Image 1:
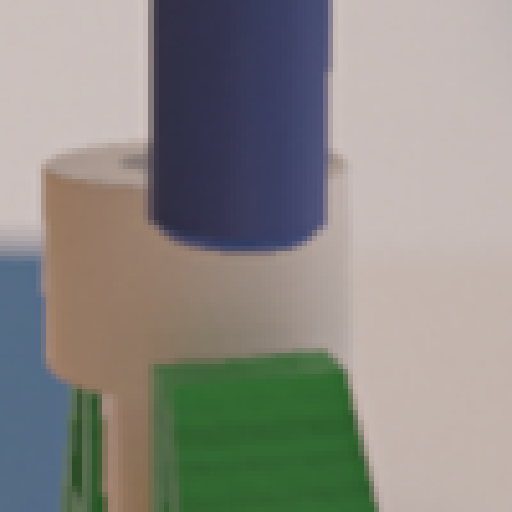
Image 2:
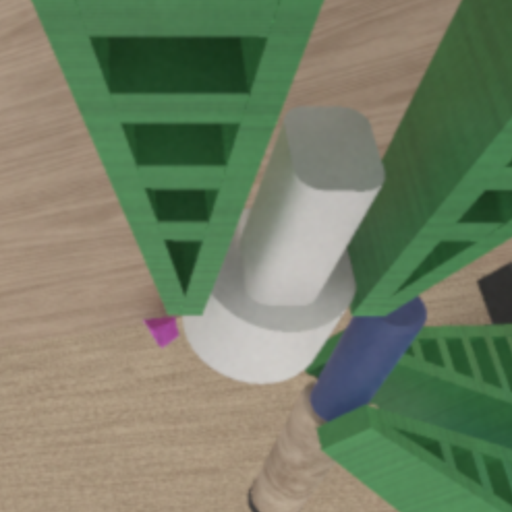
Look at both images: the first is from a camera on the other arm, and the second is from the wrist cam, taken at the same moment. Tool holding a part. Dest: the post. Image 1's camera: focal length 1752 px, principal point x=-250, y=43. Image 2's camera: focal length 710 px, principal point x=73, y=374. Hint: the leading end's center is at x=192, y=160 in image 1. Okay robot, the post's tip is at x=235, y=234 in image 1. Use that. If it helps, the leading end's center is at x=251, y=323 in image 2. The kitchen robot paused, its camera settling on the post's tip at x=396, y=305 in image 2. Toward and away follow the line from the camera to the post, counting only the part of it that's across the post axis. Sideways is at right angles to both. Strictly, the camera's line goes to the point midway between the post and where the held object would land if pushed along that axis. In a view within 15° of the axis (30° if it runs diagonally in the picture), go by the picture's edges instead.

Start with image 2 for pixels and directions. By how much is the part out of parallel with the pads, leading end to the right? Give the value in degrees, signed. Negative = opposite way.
-1
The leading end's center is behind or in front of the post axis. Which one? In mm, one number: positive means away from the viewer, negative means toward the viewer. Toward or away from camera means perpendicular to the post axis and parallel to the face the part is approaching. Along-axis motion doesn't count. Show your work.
Image 2: leading end at x=251, y=323, post at x=396, y=305
Image 1: leading end at x=192, y=160, post at x=235, y=234
Let g be the gap along the axis, d the offset away from image 2's camera, and s the offset to the right in image 2
s ≈ -17.2 mm
In image 2 it looks -11.3 mm out along the axis: 0.66 g + 0.74 d + 0.08 s = -11.3
In image 1 it looks -4.8 mm out along the axis: 0.97 g + 0.18 d + 0.17 s = -4.8
Solving: g = 0.7 mm, d = -14.0 mm
=> -14.0
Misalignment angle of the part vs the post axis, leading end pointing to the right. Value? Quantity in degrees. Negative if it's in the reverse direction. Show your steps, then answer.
Leading end at x=251, y=323
30 mm back along its center line: x=321, y=173
If it were straight, that would be at x=304, y=167
The difference has a component of 17.8 px to the right
At about 9.41 px/mm, that's 17.8 / 9.41 = 1.9 mm
Its rear end leans asin(1.9 / 30) = 4° that way, so its leading end points to the left
=> -4
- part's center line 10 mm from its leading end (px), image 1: x=196, y=308
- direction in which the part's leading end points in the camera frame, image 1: [-0.05, -0.99, -0.09]
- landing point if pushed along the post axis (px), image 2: x=250, y=326
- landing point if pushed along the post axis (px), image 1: x=192, y=150
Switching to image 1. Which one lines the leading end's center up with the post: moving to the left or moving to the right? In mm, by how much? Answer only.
2.6 mm right
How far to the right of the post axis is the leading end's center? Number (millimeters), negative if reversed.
-2.6
